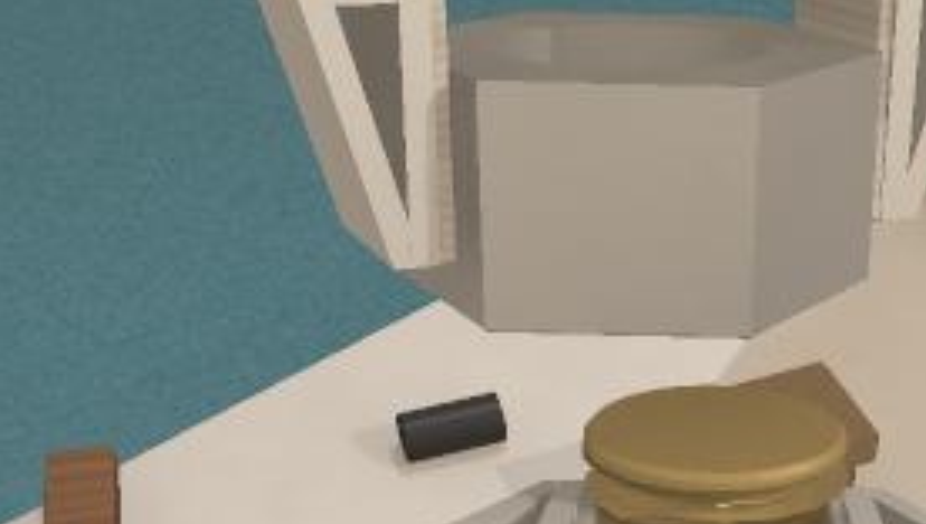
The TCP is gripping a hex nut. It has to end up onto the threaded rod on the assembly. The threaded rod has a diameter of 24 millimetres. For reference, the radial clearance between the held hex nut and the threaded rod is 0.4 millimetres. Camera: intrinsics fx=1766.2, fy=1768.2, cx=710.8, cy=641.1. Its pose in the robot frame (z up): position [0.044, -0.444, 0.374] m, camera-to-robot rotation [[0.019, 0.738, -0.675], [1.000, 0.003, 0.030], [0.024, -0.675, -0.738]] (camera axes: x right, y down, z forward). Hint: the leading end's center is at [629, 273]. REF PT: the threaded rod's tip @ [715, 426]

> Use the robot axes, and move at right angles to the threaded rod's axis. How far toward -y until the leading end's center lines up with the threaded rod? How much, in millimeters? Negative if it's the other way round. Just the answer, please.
-7.7
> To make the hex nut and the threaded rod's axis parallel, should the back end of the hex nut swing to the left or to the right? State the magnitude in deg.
0.0°
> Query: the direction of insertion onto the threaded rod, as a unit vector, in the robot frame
[0.35, -0.01, -0.94]
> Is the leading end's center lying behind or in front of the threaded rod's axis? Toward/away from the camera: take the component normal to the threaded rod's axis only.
Behind
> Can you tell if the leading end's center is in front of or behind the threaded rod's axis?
Behind
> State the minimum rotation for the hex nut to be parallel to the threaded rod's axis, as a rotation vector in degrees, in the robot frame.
[0, 0, 0]
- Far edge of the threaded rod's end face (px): [713, 385]
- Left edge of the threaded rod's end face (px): [590, 424]
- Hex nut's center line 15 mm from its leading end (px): [630, 108]
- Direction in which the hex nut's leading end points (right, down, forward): [-0.02, 0.89, 0.46]
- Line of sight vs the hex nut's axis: 74.5°
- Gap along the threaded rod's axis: 8.6 mm
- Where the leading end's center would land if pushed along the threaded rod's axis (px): [629, 362]
